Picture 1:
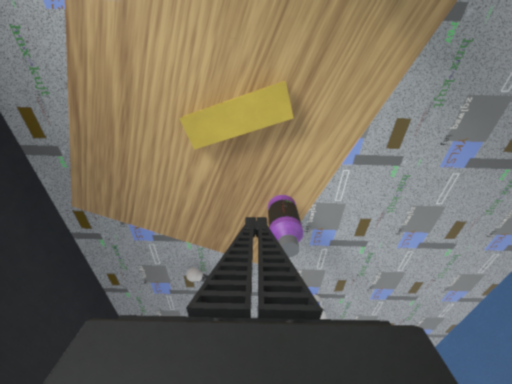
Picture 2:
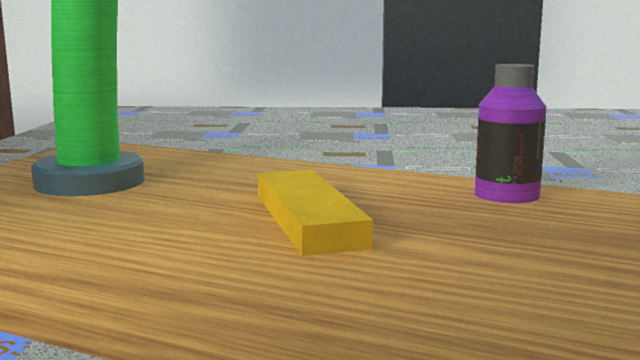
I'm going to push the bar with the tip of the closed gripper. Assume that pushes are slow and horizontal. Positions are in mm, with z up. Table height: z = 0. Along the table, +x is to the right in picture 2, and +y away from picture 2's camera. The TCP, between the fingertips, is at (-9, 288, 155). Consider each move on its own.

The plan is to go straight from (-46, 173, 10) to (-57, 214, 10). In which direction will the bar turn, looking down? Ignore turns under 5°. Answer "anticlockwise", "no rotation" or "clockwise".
no rotation

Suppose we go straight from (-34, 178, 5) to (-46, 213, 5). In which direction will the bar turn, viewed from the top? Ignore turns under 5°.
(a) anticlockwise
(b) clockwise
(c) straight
c

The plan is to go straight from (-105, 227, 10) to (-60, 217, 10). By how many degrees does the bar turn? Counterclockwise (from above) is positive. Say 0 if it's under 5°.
20

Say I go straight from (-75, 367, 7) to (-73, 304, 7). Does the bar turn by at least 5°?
No.

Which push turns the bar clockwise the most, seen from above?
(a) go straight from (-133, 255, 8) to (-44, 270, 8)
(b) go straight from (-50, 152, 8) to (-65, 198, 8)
(a)

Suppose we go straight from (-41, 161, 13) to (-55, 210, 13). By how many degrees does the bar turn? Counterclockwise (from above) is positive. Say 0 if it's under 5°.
0

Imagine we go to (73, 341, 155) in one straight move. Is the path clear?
Yes.

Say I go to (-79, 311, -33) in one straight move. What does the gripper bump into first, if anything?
The bar

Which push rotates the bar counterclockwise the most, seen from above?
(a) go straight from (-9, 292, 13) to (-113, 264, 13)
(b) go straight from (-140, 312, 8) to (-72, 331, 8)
(a)

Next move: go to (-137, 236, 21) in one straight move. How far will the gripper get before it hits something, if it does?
All the way

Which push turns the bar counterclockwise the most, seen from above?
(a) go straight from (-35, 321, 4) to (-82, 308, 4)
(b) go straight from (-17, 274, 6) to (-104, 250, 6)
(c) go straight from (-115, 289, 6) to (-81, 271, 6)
(a)
